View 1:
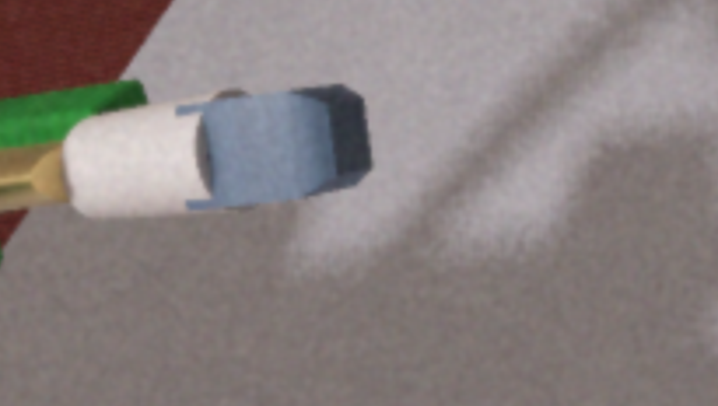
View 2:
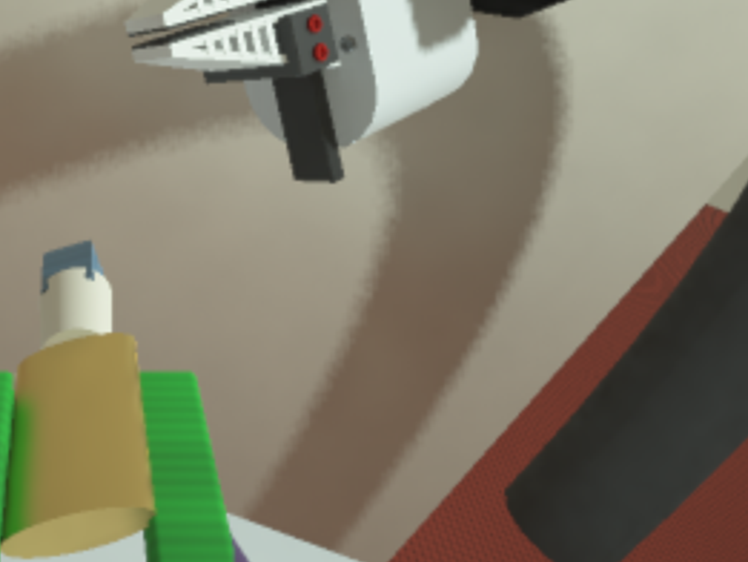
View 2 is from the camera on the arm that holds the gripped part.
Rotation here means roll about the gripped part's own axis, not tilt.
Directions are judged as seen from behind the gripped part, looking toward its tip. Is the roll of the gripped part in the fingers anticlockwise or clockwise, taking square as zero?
Anticlockwise
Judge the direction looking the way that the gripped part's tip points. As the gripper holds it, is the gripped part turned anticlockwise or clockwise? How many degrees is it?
Anticlockwise, 18.4 degrees
